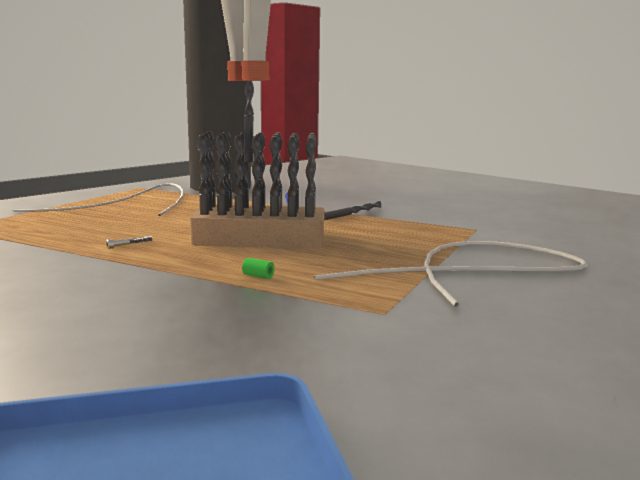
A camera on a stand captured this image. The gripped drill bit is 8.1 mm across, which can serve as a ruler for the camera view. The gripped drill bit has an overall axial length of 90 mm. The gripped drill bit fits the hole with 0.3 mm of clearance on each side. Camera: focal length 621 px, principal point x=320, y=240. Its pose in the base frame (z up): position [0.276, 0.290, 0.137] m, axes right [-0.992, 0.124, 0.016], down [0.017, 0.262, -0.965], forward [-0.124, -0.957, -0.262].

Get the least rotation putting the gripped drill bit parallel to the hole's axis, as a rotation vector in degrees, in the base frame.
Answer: [2, 1, 0]
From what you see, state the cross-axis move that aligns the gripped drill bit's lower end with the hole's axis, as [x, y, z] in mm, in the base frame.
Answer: [6.4, 4.6, 0.0]
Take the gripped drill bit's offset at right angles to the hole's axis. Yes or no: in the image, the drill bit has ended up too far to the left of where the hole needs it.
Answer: No
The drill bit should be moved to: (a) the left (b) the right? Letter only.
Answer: a
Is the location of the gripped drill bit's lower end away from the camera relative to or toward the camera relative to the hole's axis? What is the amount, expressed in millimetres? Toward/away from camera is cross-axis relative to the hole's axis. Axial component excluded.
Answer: Hard to tell from this view: somewhere between 1 mm toward and 16 mm away. A closer look or another angle would help.
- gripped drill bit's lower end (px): x=248, y=161
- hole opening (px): x=242, y=210
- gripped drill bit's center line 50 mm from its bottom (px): x=249, y=103
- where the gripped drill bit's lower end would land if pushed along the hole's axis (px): x=249, y=209
